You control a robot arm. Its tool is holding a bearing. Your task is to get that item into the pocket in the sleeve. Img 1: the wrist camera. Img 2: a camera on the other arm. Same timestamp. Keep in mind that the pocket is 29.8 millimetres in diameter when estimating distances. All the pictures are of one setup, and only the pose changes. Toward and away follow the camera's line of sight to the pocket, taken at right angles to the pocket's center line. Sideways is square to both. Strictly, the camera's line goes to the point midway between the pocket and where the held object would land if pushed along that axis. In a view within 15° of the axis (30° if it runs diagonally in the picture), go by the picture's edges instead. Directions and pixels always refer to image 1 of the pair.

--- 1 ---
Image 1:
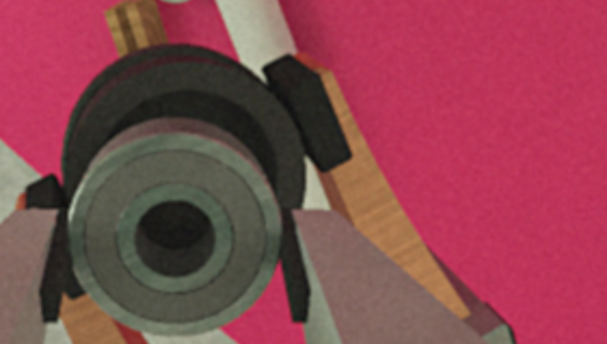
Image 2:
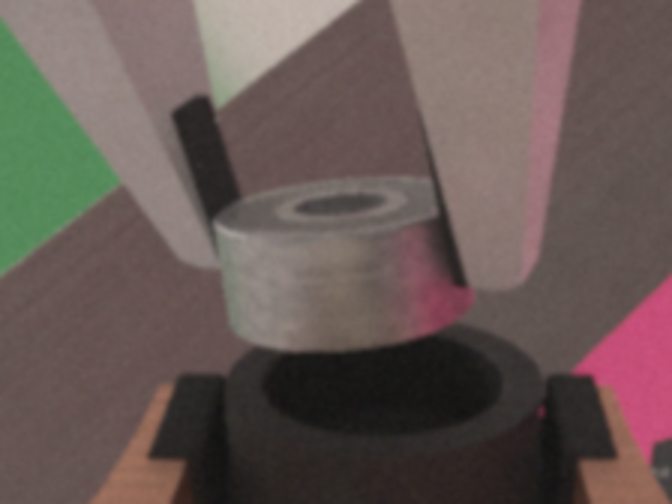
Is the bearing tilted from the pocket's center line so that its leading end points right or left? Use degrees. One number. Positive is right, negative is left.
5
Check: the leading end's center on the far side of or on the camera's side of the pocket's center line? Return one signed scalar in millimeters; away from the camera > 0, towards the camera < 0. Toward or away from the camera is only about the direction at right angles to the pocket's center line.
1.0
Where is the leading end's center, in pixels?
[174, 214]
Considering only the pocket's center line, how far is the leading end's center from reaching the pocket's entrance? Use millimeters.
9.8 mm

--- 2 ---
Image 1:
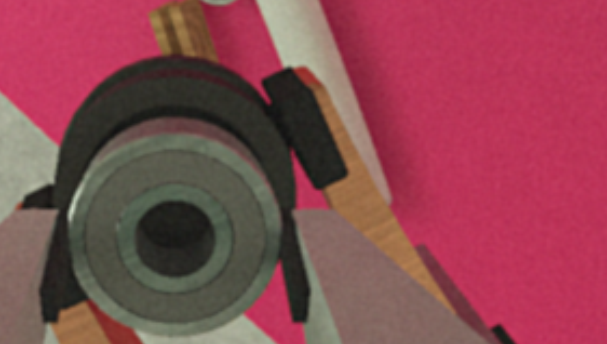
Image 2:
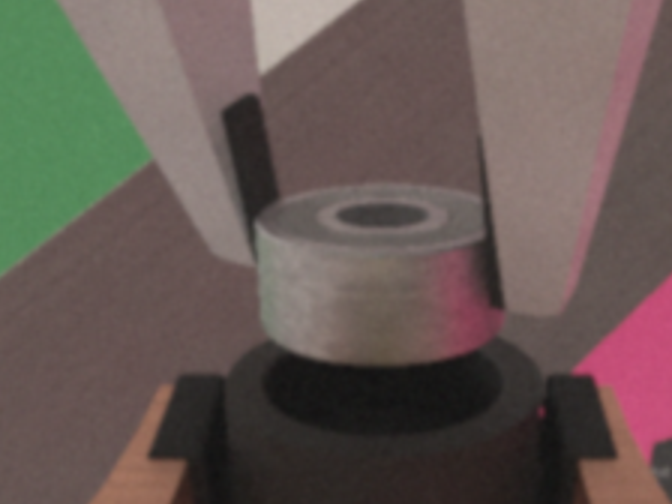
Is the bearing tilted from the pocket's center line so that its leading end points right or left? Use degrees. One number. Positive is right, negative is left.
0
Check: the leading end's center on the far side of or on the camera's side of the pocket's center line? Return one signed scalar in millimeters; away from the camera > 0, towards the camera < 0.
0.0
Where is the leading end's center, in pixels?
[174, 214]
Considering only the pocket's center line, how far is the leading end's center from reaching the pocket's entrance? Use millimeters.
8.3 mm

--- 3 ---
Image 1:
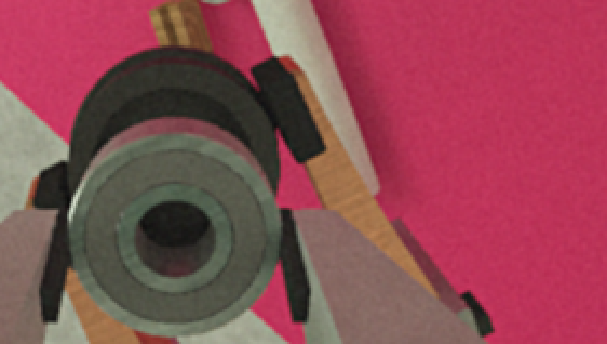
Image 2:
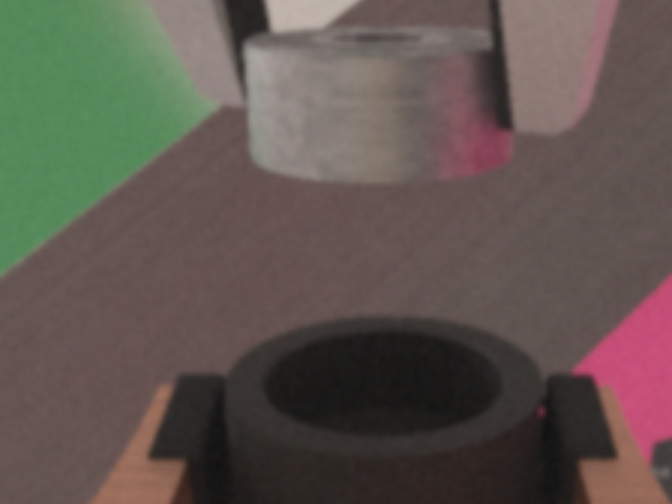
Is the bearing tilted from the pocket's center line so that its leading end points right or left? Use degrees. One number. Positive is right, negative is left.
0
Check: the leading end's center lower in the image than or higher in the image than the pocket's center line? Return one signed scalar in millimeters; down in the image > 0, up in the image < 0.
0.1
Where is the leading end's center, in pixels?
[174, 214]
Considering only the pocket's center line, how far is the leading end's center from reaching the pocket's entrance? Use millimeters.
28.3 mm

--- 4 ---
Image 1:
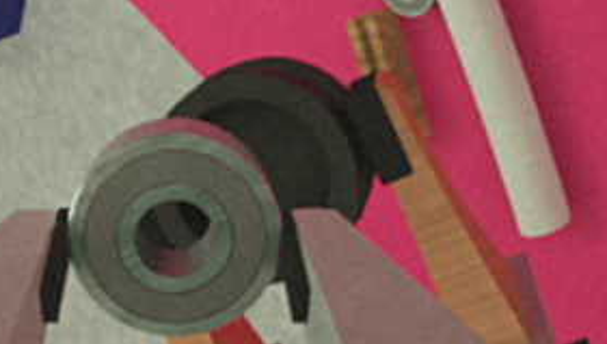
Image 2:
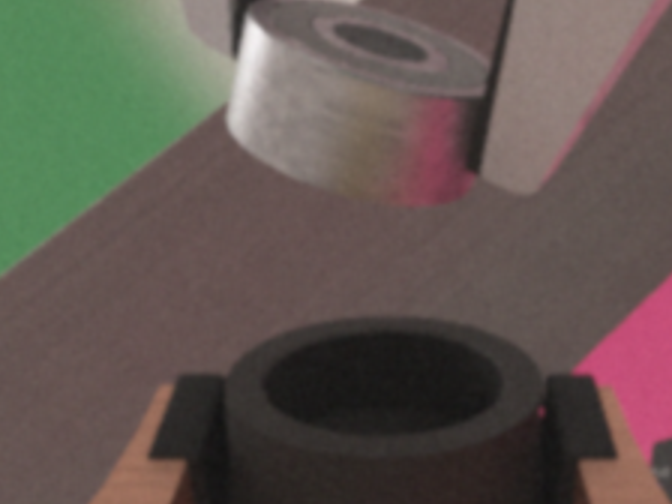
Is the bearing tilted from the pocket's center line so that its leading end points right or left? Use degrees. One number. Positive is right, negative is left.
-19
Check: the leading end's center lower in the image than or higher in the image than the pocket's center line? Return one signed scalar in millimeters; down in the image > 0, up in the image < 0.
-1.3
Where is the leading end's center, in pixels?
[174, 214]
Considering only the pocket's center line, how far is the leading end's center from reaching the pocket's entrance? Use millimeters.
28.3 mm
